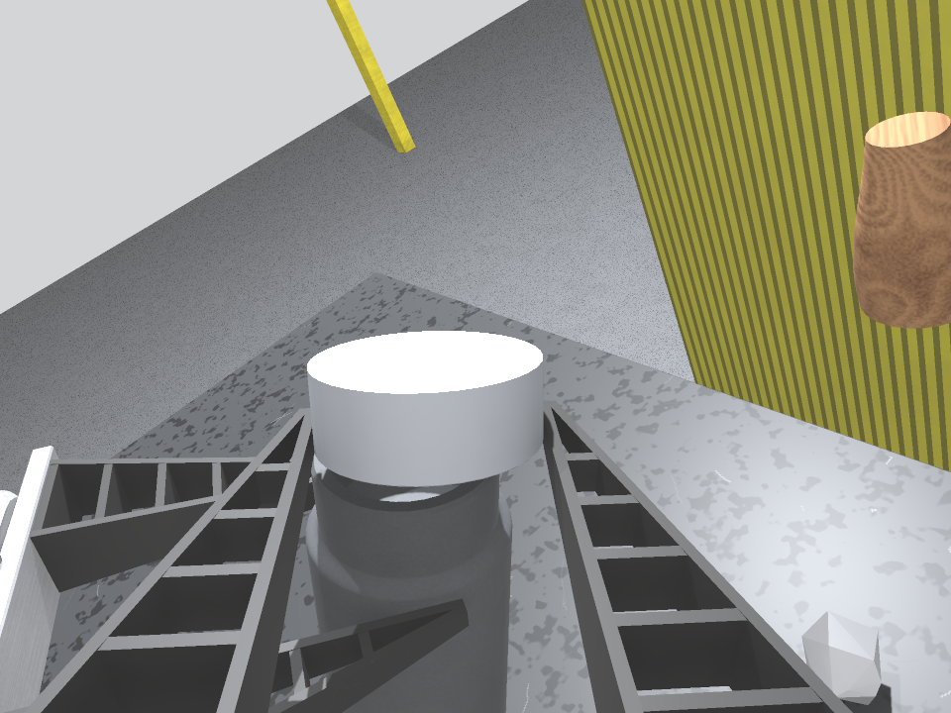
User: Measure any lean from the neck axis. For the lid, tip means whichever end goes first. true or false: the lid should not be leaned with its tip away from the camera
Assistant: false
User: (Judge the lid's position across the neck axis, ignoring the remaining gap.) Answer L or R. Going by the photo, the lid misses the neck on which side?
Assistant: R
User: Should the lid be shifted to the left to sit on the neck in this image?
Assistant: Yes
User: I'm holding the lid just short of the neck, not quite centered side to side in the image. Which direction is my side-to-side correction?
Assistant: Leftward.
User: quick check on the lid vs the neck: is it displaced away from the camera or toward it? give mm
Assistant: toward the camera, 8.1 mm
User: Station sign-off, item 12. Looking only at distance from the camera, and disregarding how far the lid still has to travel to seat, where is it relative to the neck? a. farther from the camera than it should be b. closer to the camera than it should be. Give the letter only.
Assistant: b
